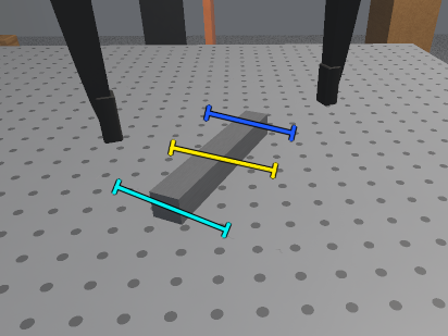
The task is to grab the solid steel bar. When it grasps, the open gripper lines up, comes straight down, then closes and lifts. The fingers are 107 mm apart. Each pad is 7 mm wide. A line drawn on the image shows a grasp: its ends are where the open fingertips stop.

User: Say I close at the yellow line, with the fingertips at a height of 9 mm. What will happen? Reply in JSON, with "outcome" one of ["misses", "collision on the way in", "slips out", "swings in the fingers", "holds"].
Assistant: {"outcome": "holds"}
